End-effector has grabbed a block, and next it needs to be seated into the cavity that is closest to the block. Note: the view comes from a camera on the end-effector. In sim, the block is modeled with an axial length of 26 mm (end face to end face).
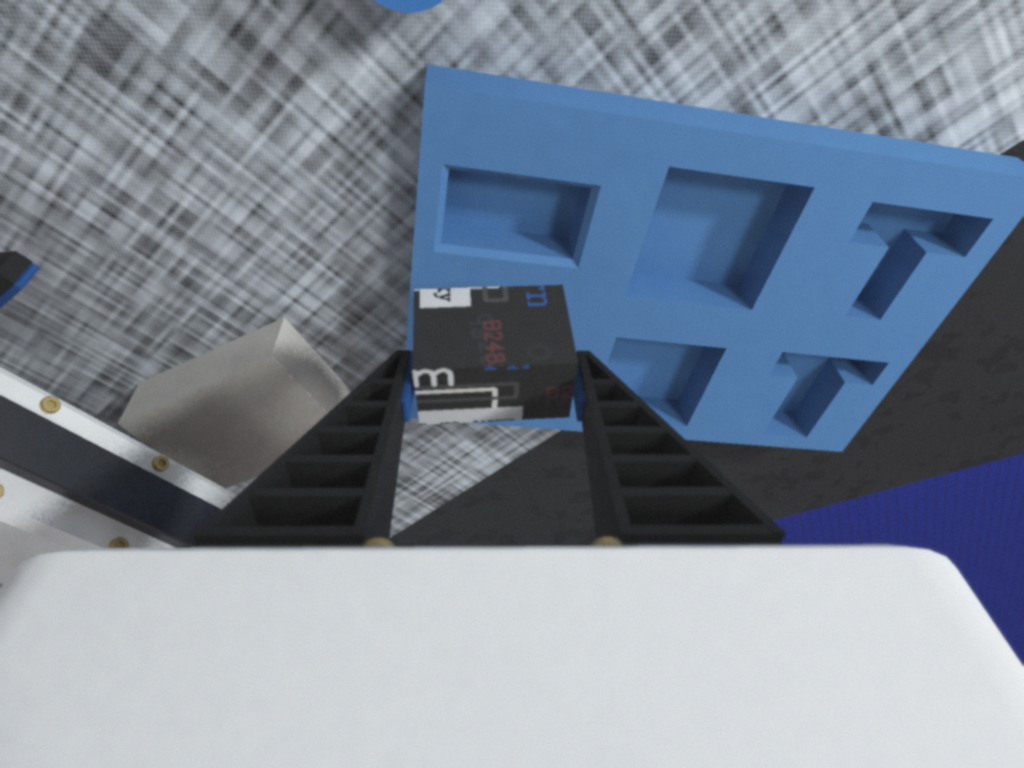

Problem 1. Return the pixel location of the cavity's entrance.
[514, 219]

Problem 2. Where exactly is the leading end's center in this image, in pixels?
[488, 316]

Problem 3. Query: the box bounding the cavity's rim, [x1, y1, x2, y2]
[440, 171, 592, 262]

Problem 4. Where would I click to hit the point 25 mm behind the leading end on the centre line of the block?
[495, 391]

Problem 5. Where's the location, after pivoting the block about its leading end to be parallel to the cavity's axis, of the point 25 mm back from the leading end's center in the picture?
[491, 382]

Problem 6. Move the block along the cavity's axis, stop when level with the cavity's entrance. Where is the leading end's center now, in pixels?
[486, 252]

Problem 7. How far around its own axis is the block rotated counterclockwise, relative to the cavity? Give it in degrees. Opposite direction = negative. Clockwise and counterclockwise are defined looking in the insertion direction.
8

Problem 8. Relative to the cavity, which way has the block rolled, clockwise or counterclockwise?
counterclockwise

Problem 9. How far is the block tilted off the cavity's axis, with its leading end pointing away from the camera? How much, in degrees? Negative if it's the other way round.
-7

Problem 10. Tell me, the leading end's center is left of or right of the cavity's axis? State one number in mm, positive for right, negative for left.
-8.8

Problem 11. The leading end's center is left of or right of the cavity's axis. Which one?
left

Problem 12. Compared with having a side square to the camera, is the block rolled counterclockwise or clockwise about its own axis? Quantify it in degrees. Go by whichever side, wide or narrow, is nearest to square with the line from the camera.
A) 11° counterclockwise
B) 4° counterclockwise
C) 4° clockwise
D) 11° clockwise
C

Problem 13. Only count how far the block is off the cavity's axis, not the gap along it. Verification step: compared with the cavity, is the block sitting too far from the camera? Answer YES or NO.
YES

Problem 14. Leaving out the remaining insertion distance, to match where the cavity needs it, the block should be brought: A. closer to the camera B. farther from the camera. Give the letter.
A
